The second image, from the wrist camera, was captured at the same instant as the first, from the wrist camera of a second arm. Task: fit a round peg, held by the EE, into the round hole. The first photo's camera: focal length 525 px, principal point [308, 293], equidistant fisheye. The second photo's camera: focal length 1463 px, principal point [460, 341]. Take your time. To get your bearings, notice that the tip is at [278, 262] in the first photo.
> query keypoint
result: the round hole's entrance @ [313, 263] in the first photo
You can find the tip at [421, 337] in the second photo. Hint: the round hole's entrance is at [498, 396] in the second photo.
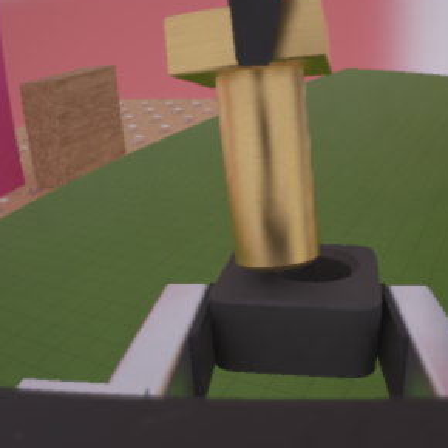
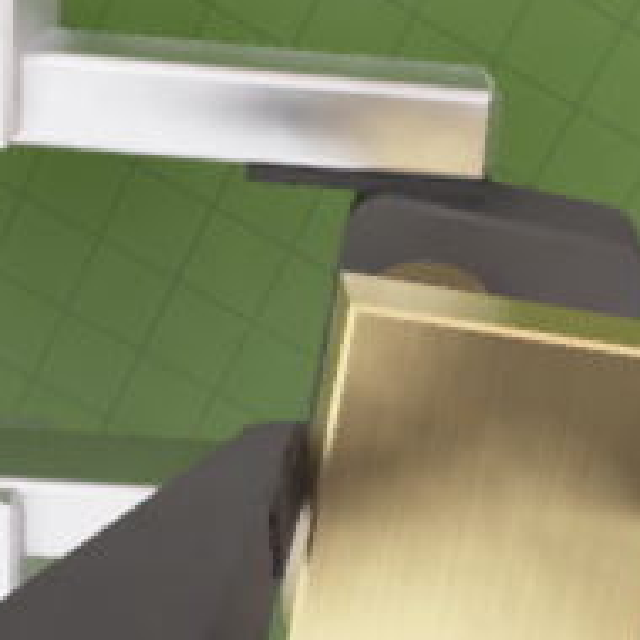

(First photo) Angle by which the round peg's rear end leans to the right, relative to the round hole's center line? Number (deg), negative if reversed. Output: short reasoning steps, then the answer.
Tip at [278, 262]
30 mm back along its center line: [265, 135]
If it were straight, that would be at [278, 135]
The difference has a component of 13.7 px to the left
At about 4.49 px/mm, that's 13.7 / 4.49 = 3.1 mm
Its rear end leans asin(3.1 / 30) = 6° that way, so its tip points to the right
Answer: -6
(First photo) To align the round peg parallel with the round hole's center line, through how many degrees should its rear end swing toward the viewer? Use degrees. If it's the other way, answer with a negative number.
9
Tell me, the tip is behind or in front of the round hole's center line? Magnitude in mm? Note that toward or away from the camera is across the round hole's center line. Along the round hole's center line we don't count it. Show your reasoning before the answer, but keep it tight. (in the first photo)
The first photo: tip at [278, 262], round hole at [313, 263]
The second photo: tip at [421, 337], round hole at [498, 396]
Let g be the gap along the axis, d the offset away from the first photo's camera, and s the offset to the right in the first photo
s ≈ -8.5 mm
In the first photo it looks -0.1 mm out along the axis: 0.93 g + 0.38 d + 0.01 s = -0.1
In the second photo it looks -9.4 mm across the axis (right is positive): 0.99 d - 0.14 s = -9.4
Solving: g = 4.4 mm, d = -10.7 mm
Answer: 10.7 mm in front
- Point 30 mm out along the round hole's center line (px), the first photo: [315, 147]
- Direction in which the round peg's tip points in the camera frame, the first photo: [0.09, 0.95, 0.29]
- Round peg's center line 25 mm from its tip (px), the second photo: [448, 398]
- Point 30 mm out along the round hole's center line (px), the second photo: [501, 501]
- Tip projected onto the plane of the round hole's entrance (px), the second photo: [422, 326]
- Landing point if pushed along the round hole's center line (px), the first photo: [278, 279]
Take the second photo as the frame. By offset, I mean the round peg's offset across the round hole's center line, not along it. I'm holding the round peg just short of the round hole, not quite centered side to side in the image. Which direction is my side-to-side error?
Leftward.
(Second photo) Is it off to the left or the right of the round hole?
left
